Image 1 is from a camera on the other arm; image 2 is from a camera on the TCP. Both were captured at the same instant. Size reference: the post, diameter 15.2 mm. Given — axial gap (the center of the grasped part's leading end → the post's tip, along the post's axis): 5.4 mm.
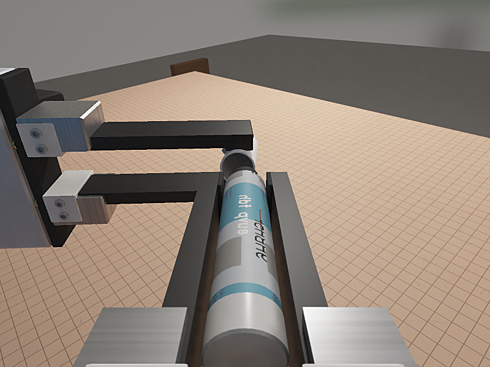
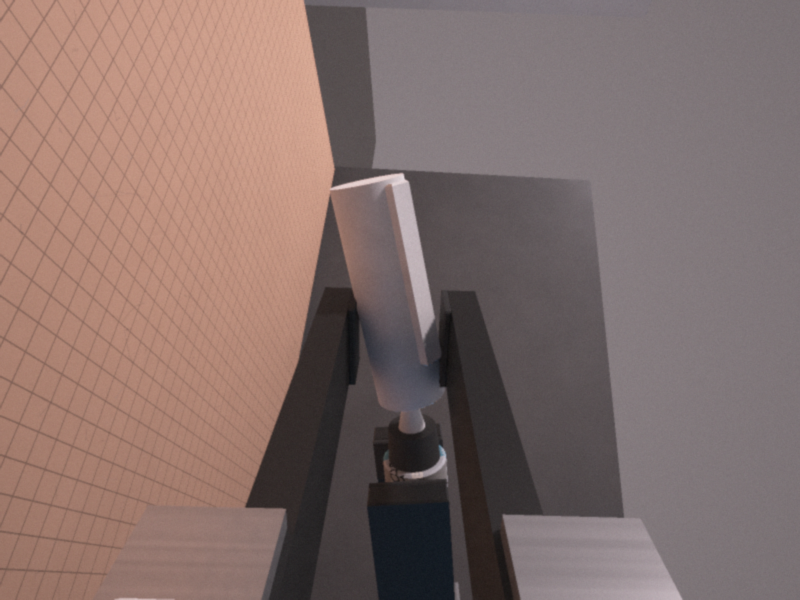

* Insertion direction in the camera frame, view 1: [0.00, 0.41, -0.91]
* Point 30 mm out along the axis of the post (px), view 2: (401, 306)
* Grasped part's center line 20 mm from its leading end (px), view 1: (240, 159)
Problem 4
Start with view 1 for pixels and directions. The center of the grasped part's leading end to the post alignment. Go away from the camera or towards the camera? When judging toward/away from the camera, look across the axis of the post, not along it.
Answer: Away
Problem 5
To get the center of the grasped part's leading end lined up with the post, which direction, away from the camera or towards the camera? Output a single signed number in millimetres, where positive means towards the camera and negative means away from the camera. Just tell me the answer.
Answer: -0.7
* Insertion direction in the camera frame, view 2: [0.08, 0.93, 0.35]
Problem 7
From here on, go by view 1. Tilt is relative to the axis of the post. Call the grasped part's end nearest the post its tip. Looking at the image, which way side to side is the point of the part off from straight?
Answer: Left
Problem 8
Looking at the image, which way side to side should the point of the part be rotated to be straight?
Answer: Right
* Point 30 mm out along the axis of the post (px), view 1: (244, 154)
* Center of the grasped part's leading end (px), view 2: (411, 394)
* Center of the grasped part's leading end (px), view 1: (237, 168)
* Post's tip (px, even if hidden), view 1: (244, 174)
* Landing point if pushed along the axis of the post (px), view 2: (413, 412)
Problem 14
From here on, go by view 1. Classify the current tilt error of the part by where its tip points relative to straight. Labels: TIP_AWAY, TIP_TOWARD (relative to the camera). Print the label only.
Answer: TIP_TOWARD
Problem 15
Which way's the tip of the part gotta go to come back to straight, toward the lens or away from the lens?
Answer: Away
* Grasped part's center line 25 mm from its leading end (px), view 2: (393, 309)
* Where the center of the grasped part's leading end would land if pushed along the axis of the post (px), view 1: (237, 172)
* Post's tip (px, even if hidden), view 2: (410, 405)
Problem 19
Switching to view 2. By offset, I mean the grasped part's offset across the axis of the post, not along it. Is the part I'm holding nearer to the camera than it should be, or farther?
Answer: It's nearer than it should be.
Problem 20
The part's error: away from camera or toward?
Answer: Toward the camera.
